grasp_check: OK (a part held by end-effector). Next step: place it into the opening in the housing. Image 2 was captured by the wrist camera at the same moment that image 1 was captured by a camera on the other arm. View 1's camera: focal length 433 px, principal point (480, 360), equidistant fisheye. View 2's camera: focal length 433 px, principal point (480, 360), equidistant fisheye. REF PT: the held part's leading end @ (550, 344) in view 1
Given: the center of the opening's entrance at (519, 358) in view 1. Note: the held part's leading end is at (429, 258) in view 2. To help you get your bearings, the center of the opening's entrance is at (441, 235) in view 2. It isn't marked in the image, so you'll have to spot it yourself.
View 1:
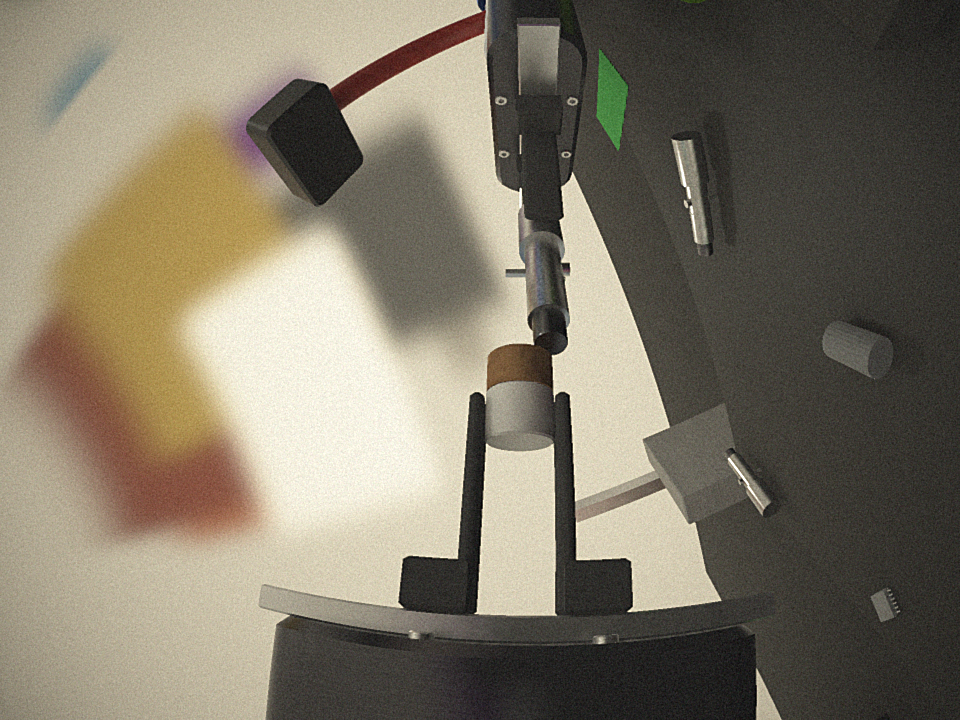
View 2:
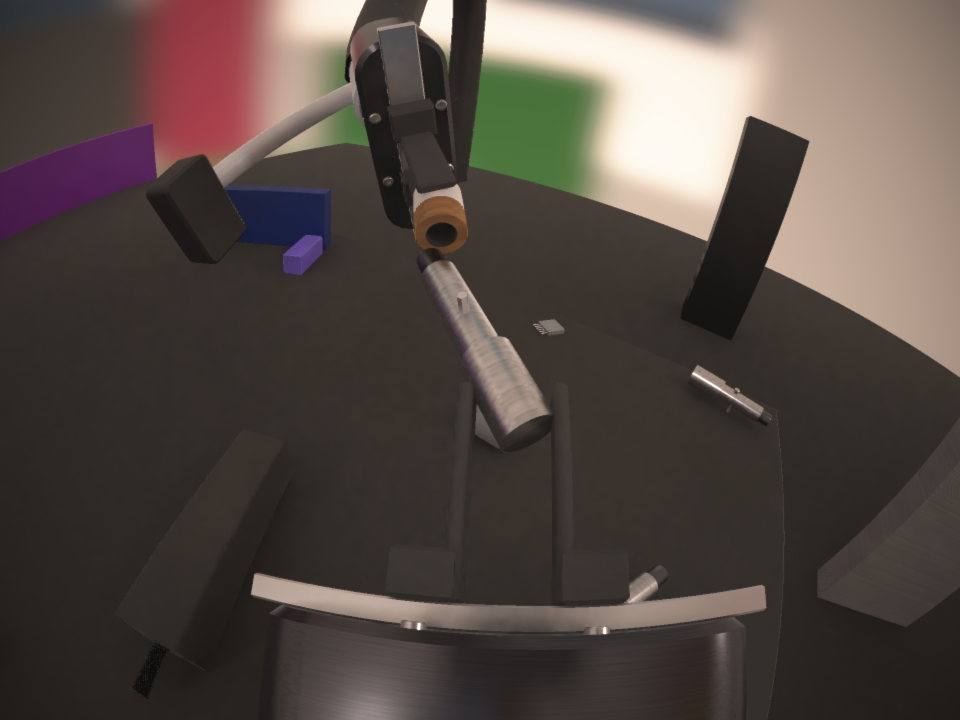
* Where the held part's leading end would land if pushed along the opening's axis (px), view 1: (551, 348)
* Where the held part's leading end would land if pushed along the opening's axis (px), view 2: (428, 255)
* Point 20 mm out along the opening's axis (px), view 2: (446, 276)
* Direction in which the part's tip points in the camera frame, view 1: [-0.06, 0.73, -0.69]

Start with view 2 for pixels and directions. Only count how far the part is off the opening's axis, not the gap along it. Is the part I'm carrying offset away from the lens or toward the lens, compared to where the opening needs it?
It's offset away from the lens.

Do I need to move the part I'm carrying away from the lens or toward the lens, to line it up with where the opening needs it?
I need to move it toward the lens.

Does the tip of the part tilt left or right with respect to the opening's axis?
Left

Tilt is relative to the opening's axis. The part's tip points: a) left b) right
a

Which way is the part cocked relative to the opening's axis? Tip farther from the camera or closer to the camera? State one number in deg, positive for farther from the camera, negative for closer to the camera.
1
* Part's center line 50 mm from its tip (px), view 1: (541, 245)
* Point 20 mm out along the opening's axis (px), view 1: (519, 298)
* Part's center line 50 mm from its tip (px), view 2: (491, 367)
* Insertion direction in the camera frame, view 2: [-0.13, -0.81, 0.57]

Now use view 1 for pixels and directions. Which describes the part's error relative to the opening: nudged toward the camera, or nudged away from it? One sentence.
It's nudged toward the camera.

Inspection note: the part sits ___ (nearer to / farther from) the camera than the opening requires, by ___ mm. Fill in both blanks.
Nearer to, 5.1 mm

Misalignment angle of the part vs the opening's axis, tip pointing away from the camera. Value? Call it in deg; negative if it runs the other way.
-17

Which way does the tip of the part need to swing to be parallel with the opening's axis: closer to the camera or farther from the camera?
Farther
